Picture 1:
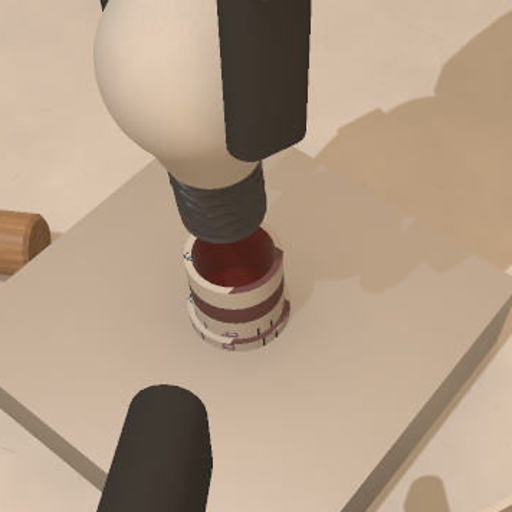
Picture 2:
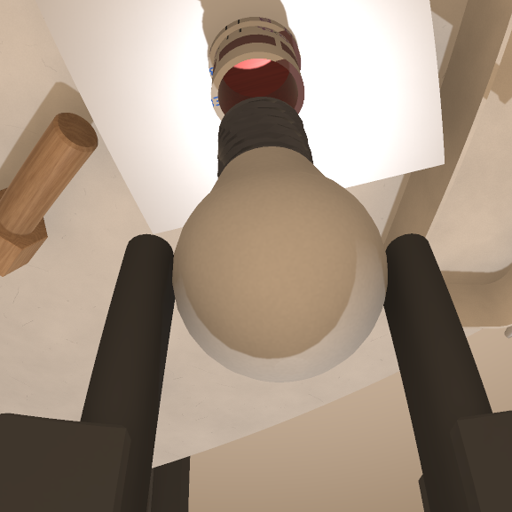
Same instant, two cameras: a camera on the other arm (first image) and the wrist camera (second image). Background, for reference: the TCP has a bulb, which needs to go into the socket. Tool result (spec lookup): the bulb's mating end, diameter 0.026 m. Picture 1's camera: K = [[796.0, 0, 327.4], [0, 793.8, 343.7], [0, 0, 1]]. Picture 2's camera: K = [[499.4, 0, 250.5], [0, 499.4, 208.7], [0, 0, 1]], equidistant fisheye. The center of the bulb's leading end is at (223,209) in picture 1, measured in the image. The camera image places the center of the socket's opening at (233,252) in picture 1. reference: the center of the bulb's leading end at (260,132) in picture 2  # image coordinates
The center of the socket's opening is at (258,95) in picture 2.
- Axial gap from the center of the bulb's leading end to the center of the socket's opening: 22 mm
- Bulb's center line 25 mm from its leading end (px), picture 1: (212,152)

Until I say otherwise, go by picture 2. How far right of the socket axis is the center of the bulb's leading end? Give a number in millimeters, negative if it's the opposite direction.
0
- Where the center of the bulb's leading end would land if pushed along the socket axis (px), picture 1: (229,254)
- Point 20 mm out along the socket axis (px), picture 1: (228,211)
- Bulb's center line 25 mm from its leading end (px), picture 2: (268,185)

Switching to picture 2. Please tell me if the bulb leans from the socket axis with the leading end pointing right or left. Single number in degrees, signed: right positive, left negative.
-1

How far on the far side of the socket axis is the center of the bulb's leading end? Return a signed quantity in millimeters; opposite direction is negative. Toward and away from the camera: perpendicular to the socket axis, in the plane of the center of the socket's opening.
1

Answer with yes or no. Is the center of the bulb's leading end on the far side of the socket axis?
Yes
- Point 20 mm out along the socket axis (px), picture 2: (260,124)
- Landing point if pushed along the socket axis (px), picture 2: (257,99)

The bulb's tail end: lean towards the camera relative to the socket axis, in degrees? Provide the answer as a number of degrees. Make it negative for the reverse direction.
-3

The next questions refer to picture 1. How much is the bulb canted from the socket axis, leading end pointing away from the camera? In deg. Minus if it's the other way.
3

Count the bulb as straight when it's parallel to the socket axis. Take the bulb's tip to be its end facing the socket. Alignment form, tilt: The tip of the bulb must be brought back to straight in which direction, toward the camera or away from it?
The tip must be brought back 3° toward the camera.

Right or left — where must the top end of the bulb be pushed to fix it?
It must be pushed to the right.

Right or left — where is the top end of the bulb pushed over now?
It is pushed over to the left.
